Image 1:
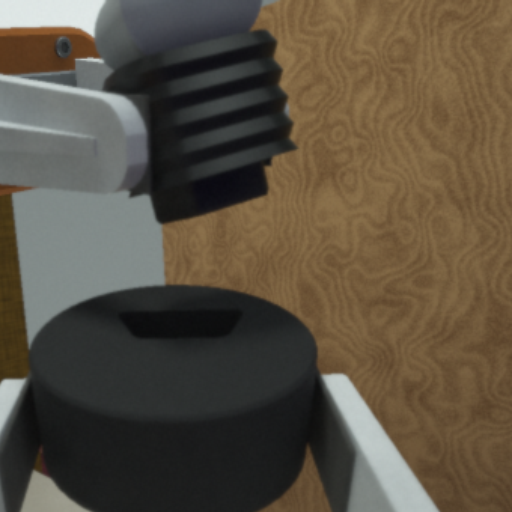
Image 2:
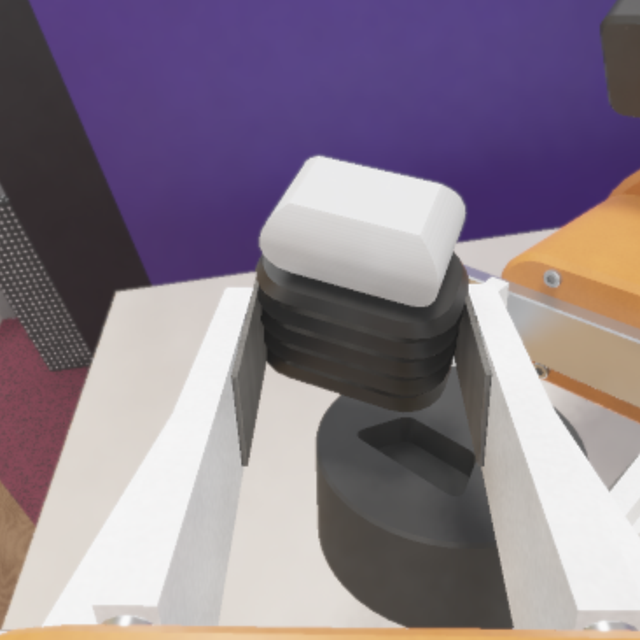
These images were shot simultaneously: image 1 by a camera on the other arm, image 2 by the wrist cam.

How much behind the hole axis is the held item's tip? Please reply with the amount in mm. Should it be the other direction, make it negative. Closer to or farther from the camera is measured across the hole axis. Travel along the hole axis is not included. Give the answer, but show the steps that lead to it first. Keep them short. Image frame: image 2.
Image 2: tip at [355, 371], hole at [422, 449]
Image 1: tip at [220, 207], hole at [180, 323]
Let g be the gap along the axis, d the offset away from image 2's camera, and s the offset to the right in image 2
s ≈ -12.6 mm
In image 2 it looks 12.3 mm out along the axis: 0.76 g + 0.65 d + 0.04 s = 12.3
In image 1 it looks 21.9 mm out along the axis: 0.9 g - 0.33 d - 0.28 s = 21.9
Solving: g = 19.3 mm, d = -2.9 mm
Answer: -2.9
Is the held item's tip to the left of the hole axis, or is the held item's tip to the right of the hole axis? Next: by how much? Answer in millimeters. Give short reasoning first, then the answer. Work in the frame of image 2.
Tip at [355, 371], hole at [422, 449]
Gap along the axis ≈ 19.3 mm
Pushed straight in, it lands at [355, 455]
Its miss has a component of 66.7 px to the left
Scale that way ≈ 5.29 px/mm
Offset = 66.7 / 5.29 = 12.6 mm
Answer: Left, 12.6 mm
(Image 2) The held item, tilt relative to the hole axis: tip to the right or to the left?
Left
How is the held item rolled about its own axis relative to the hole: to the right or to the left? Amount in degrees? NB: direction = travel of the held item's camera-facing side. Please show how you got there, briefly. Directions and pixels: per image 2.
Across its tip, its midline runs from [300, 353] to [414, 389]
Matched to the hole, that would run from [313, 337] to [401, 407]
So it's rolled about 24° to the right
Answer: Right, 24°
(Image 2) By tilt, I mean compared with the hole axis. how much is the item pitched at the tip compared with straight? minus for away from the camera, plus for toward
-19°
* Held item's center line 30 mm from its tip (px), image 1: [180, 38]
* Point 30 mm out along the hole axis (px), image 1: [179, 161]
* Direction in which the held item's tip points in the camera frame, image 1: [0.27, 0.93, 0.26]
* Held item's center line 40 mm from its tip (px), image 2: [366, 195]
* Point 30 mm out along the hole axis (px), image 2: [430, 313]
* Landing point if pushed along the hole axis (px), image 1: [218, 301]
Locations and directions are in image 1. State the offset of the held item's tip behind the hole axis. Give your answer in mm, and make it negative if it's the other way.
10.7
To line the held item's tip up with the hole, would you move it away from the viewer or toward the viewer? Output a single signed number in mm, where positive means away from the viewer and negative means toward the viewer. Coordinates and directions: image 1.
-10.7
